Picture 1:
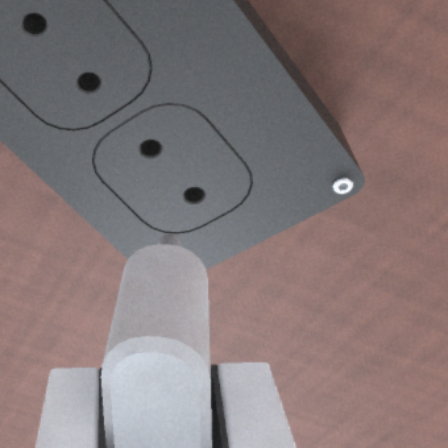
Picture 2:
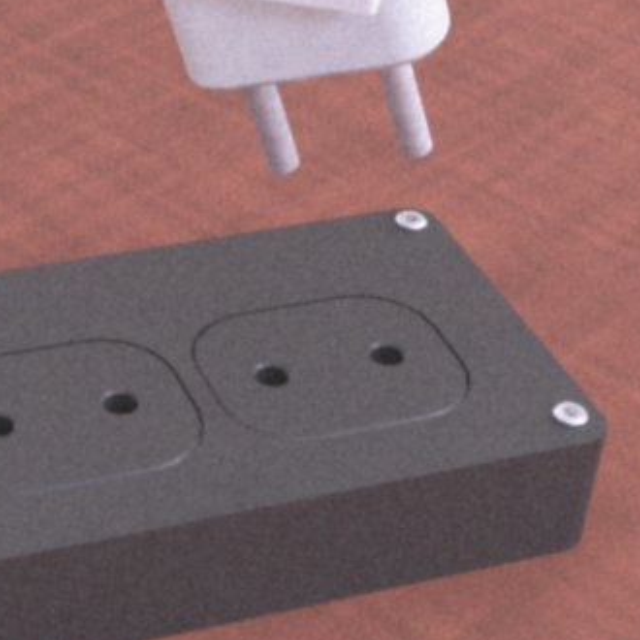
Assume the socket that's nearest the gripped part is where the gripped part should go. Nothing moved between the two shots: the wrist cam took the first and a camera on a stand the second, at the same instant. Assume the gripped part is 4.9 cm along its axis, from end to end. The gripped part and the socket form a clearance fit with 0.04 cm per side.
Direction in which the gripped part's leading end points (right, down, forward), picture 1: [0.17, -0.27, 0.95]
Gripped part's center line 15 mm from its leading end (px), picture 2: [323, 69]

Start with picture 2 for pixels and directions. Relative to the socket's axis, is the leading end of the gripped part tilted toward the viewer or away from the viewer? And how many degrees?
Away, 4°

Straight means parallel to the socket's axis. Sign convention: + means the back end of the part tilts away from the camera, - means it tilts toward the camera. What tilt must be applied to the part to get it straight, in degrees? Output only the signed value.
+4
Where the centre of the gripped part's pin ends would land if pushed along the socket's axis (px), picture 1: [160, 171]

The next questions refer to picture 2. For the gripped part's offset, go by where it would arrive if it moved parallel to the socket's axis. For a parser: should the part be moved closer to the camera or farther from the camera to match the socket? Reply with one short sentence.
It should be moved farther from the camera.

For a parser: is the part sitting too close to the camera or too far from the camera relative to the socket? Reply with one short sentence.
It is too close to the camera.
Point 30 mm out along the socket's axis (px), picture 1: [183, 259]

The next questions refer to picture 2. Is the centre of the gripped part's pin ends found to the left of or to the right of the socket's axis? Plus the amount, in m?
Left, 0.001 m
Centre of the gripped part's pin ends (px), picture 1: [171, 284]
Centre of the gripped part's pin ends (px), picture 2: [350, 159]

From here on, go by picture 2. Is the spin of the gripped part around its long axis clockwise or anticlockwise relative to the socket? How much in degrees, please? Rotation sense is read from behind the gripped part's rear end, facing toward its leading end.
Clockwise, 34°

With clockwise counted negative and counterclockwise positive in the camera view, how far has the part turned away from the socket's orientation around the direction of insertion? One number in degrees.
-34°
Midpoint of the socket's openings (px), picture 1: [172, 172]

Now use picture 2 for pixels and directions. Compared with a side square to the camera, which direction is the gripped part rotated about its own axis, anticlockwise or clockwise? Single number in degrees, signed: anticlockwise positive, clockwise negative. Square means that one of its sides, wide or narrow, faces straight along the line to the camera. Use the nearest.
-18
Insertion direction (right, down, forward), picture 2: [-0.04, 0.80, 0.60]

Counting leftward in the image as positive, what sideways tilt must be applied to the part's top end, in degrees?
-20°

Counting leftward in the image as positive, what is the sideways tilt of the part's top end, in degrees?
20°
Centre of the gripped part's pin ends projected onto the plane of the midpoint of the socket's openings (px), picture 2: [321, 375]
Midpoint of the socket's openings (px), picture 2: [330, 364]
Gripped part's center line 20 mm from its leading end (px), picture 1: [167, 338]

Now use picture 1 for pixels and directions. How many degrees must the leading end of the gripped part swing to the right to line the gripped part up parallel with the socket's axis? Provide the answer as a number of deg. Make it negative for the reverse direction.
-5

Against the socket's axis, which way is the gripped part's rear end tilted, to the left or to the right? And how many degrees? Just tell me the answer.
Left, 5°

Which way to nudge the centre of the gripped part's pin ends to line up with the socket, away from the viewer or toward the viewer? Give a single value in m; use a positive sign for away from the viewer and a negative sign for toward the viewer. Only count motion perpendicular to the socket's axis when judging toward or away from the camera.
0.001
